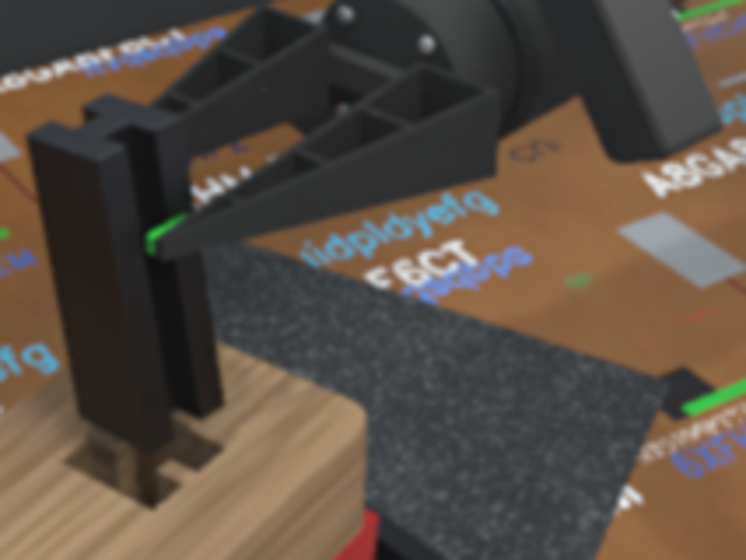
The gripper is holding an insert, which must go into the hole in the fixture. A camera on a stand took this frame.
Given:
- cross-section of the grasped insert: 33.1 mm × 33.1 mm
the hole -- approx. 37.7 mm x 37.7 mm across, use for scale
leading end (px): [151, 413]
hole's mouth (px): [142, 452]
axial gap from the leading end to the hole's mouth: 13.3 mm
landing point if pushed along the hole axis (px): [153, 446]
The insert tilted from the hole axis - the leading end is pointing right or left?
right
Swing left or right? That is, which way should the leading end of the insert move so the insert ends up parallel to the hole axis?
left
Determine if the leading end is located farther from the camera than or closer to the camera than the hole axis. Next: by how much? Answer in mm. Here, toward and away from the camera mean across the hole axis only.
2.8 mm farther
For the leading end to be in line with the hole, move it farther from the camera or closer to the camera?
closer
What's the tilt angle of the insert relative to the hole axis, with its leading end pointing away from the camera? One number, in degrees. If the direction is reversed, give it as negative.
-4
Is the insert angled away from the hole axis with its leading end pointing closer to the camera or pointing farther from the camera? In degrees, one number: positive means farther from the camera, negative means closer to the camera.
-4
